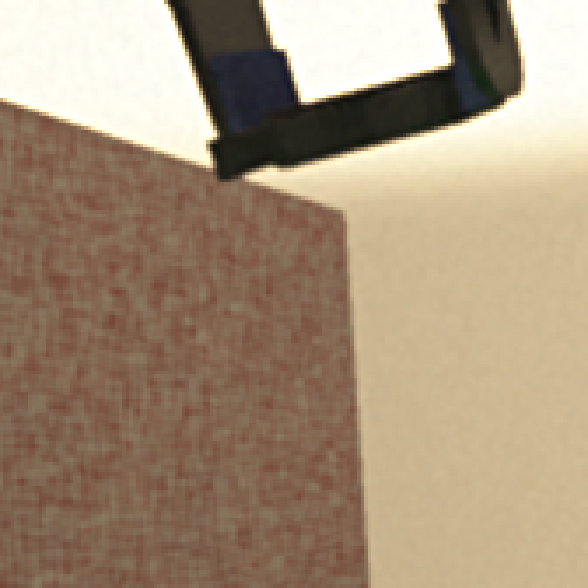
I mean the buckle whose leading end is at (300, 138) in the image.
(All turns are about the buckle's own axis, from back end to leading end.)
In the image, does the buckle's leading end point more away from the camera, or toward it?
Toward
